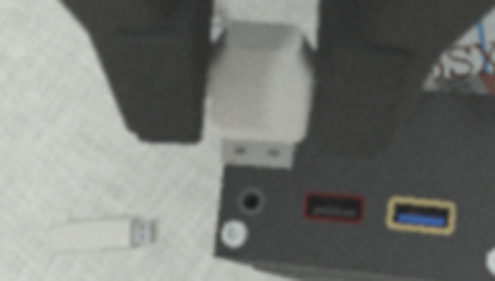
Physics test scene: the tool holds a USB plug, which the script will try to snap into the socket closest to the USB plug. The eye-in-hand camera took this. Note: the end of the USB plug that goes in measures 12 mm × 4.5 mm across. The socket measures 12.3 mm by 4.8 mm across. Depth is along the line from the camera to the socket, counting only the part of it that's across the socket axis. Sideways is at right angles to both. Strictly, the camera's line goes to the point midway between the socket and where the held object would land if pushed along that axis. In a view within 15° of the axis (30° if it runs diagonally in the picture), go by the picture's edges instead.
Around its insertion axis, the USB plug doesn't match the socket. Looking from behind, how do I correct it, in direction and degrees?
Clockwise by 6°
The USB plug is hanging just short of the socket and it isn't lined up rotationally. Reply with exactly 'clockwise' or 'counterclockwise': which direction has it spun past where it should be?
counterclockwise
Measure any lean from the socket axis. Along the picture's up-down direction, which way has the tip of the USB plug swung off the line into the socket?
Downward
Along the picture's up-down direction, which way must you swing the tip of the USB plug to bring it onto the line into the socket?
Upward
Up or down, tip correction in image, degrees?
Up 23°
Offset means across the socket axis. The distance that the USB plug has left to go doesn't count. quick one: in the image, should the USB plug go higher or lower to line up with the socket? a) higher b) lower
b
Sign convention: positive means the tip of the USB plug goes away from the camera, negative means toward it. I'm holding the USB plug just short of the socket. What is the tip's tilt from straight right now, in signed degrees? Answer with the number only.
15
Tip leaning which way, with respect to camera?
Away from the camera.
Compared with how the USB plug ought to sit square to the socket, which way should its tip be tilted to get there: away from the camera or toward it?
Toward it
